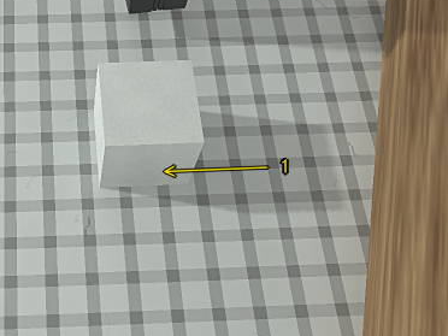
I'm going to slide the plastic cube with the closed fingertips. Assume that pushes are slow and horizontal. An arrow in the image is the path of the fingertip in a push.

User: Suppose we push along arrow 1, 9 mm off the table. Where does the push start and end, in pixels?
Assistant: From (267, 167) to (164, 171)

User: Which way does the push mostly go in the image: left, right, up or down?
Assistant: left

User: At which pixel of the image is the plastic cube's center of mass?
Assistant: (144, 125)

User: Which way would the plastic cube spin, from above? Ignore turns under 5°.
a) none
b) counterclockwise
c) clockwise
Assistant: c
